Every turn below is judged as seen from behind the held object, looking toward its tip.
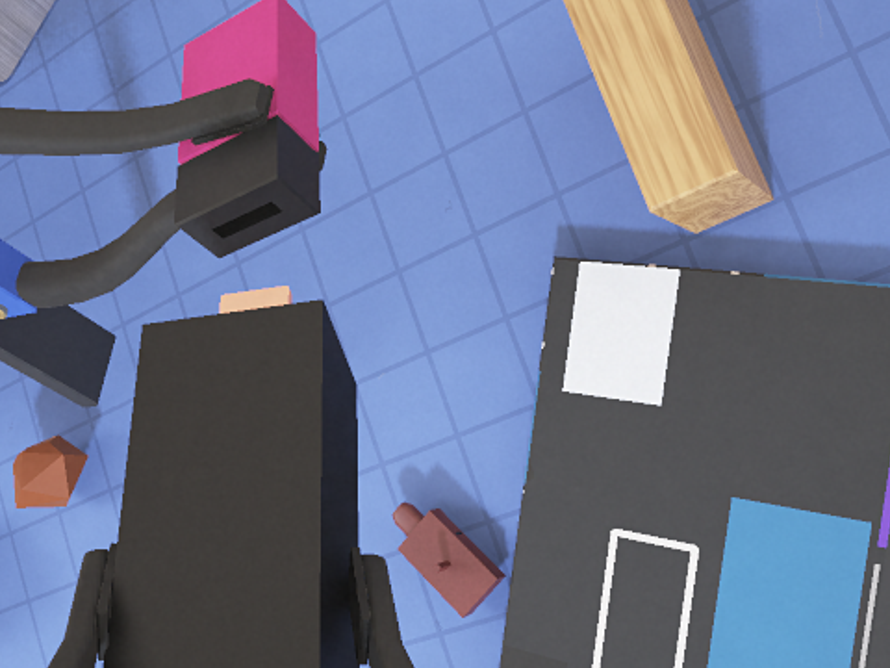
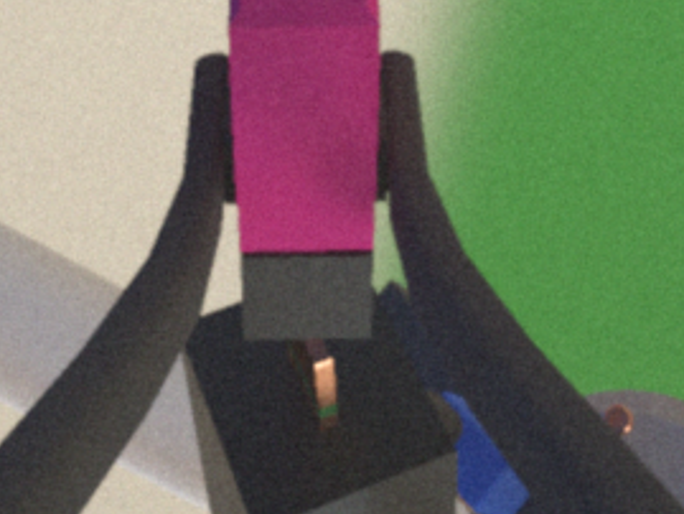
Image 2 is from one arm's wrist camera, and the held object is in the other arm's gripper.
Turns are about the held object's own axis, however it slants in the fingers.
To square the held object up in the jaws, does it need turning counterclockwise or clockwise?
clockwise
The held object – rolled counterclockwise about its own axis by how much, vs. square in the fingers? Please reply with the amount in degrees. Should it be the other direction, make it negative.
17
